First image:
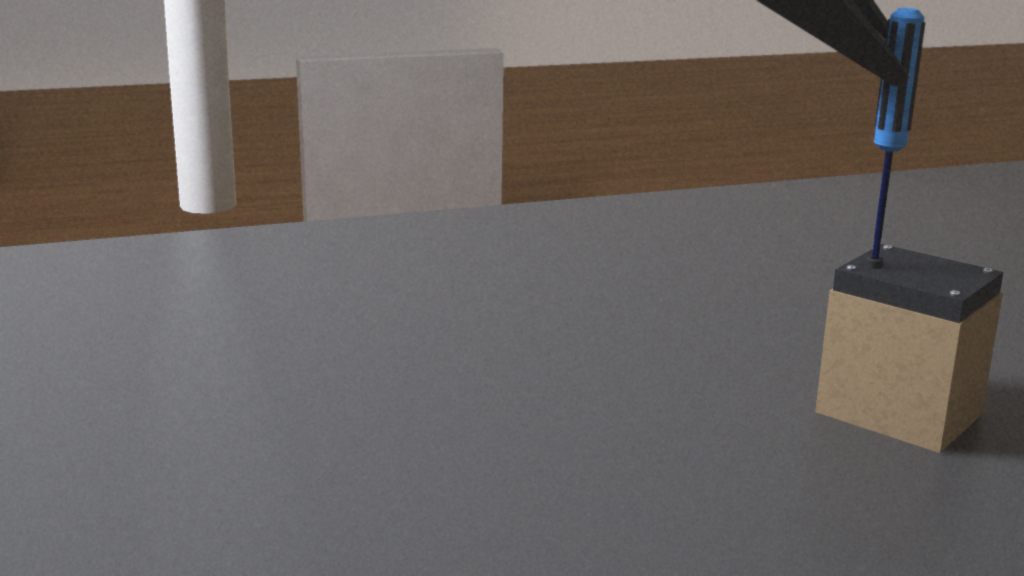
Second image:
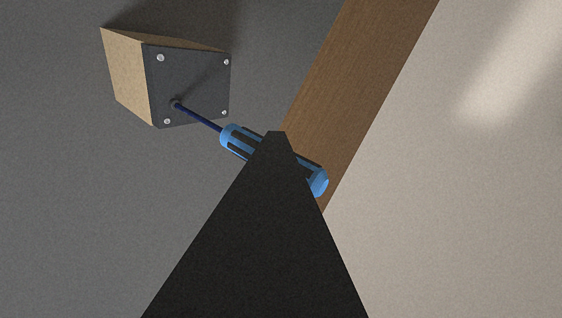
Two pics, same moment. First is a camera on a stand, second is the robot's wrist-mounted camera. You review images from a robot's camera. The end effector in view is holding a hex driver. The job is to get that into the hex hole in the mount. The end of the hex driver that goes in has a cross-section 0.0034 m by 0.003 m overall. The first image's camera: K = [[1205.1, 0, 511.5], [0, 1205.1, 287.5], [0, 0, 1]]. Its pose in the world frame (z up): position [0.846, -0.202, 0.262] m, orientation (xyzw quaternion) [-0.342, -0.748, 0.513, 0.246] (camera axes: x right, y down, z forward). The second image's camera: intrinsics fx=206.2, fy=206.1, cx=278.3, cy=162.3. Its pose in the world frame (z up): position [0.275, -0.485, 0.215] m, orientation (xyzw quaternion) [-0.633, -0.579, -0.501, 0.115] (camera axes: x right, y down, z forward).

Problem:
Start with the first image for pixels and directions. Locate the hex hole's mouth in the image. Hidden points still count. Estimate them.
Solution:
(875, 258)
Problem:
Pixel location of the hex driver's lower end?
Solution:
(875, 257)
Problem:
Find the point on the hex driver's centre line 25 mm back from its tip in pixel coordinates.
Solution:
(881, 206)
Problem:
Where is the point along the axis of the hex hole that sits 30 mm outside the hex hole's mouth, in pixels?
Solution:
(883, 196)
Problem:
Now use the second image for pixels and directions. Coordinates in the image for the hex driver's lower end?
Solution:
(177, 105)
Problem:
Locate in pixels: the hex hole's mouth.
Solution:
(177, 105)
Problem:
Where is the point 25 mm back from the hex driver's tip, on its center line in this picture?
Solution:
(198, 117)
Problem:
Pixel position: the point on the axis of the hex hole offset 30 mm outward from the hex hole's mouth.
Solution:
(203, 120)
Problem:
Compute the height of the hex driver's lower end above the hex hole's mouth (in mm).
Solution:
0.2 mm
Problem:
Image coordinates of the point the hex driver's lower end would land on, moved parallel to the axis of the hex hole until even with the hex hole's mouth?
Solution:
(177, 105)
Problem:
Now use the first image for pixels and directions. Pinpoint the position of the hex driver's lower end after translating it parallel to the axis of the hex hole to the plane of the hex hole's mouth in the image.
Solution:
(875, 257)
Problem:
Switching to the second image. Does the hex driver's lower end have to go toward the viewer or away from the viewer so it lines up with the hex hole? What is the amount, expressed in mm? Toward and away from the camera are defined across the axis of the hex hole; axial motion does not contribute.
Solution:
away, 0.1 mm
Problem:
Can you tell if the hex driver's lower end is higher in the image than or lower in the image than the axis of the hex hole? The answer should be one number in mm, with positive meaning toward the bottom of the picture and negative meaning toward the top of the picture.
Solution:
0.1
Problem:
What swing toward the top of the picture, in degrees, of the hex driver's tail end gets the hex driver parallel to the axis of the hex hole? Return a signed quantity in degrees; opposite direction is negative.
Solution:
0
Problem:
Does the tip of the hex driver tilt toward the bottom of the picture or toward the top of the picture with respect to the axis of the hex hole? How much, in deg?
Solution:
0°
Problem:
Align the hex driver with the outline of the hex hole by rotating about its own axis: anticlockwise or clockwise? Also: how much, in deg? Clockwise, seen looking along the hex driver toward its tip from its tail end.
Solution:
Unclear from this view: somewhere between 40° clockwise and 8° anticlockwise. I'd look again from closer, or from another side.
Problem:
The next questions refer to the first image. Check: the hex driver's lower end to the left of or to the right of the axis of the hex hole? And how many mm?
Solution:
left, 0.1 mm
